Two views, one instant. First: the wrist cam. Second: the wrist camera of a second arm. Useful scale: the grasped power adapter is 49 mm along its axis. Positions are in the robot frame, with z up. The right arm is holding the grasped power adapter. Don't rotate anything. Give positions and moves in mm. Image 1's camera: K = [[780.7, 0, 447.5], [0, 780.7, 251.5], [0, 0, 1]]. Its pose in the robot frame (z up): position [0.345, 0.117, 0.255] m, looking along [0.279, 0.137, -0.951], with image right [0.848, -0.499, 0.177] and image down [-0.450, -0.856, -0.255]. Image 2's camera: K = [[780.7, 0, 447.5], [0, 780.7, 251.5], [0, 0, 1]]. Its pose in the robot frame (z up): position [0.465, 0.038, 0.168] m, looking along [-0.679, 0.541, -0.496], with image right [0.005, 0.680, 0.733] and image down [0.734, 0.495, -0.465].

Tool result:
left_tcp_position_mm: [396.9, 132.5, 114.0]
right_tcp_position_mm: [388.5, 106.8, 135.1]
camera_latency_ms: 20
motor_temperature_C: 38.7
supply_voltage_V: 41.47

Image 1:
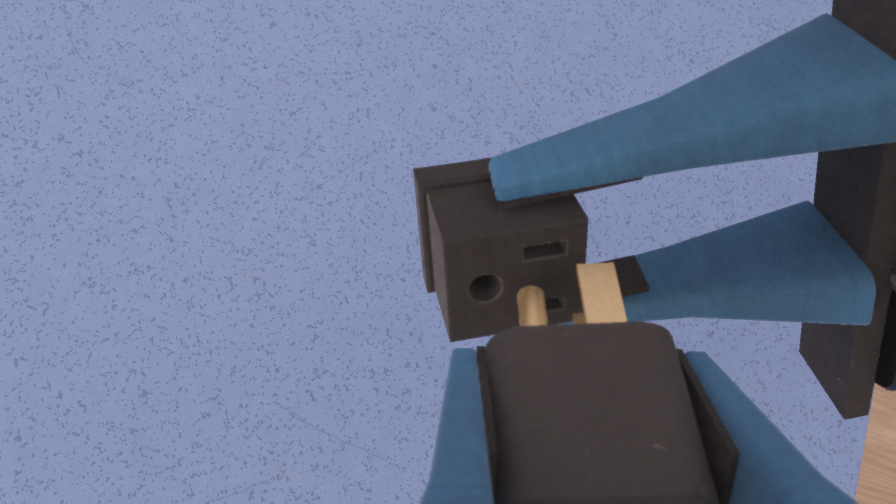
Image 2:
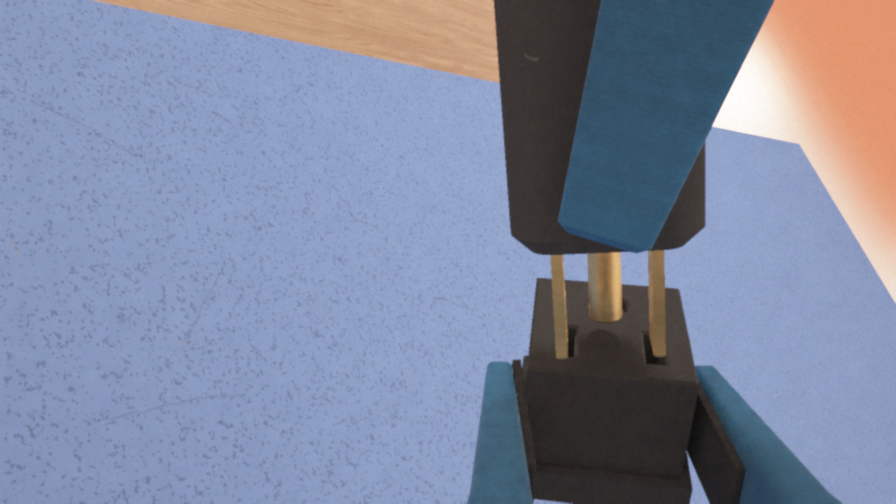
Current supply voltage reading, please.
41.47 V
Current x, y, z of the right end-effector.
[388.5, 106.8, 135.1]
